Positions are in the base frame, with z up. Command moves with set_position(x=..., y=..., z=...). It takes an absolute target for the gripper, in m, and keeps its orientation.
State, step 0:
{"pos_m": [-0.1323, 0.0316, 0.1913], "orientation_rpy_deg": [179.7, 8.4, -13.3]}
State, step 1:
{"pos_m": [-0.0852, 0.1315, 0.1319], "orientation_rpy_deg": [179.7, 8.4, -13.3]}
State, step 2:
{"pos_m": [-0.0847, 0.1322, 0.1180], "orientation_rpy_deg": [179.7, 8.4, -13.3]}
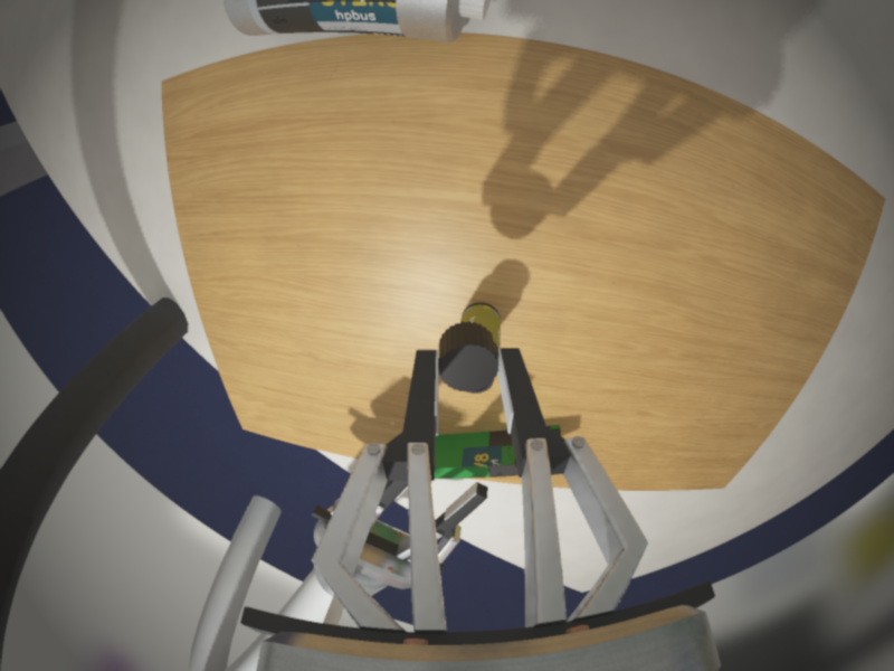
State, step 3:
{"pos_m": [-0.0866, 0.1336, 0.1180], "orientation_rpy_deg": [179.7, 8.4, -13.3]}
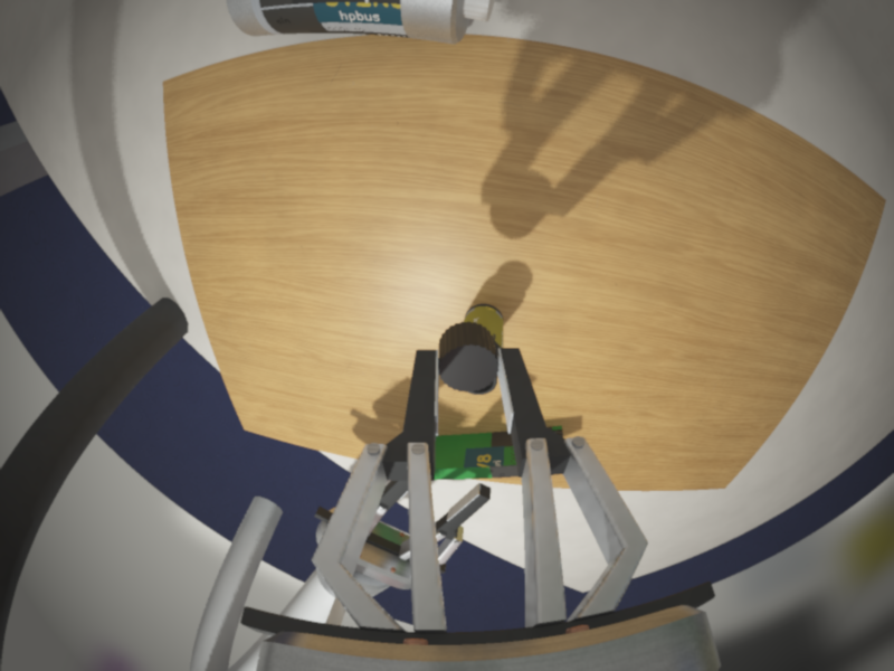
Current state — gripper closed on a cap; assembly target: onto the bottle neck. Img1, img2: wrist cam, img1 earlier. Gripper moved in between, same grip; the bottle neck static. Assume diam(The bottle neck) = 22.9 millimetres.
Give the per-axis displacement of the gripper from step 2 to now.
[-0.0019, 0.0014, 0.0000]
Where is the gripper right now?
[-0.0866, 0.1336, 0.1180]
